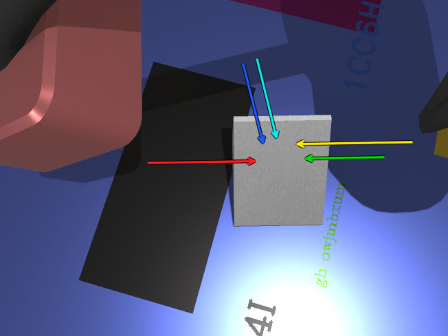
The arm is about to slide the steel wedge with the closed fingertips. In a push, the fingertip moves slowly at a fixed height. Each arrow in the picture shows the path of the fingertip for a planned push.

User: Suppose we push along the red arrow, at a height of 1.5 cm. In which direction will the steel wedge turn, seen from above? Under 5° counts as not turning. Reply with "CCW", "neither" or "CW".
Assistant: neither
